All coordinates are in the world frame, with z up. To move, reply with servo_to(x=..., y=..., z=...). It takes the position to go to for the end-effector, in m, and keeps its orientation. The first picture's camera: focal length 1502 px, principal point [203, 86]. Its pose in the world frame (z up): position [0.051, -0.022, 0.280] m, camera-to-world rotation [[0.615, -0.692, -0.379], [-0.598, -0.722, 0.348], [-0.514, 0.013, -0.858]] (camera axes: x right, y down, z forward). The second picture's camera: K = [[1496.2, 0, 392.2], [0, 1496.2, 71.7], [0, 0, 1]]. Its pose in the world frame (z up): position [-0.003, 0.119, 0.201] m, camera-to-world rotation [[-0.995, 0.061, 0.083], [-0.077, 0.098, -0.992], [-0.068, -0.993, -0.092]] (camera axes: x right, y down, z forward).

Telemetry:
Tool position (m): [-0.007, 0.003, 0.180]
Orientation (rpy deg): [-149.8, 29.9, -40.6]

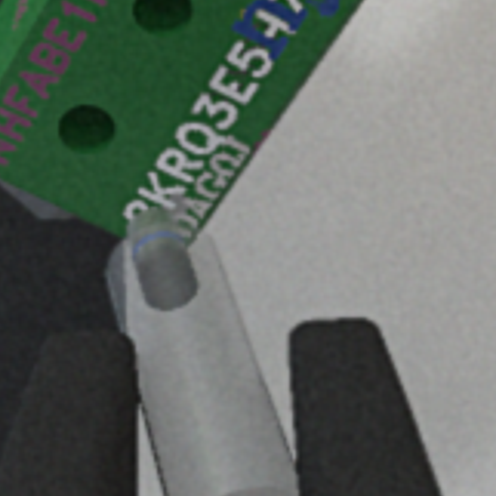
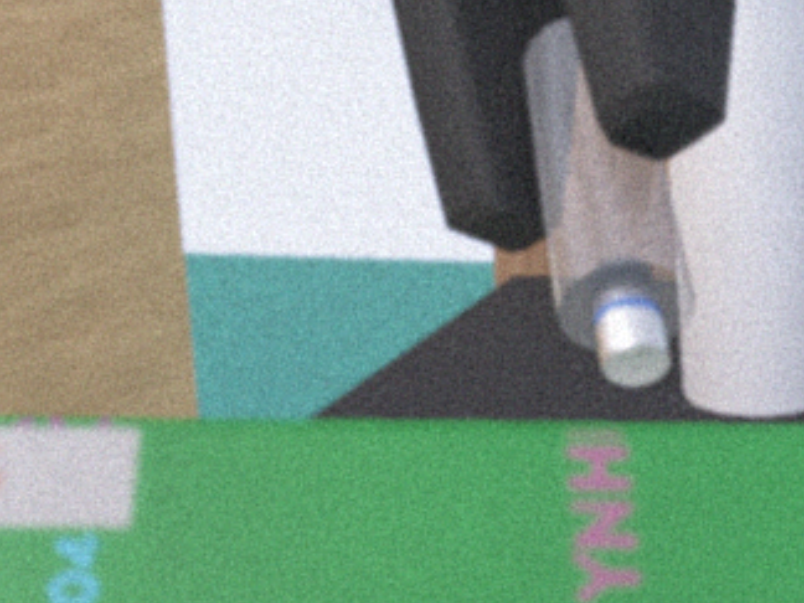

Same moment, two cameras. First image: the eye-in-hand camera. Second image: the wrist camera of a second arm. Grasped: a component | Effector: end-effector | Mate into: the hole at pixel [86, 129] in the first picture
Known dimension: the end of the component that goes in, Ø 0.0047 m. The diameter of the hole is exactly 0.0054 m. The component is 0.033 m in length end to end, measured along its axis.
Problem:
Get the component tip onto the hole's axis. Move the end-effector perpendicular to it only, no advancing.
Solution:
servo_to(x=-0.008, y=0.008, z=0.185)
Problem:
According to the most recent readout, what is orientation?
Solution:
[-149.8, 29.9, -40.6]
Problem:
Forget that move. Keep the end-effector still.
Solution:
servo_to(x=-0.007, y=0.003, z=0.180)
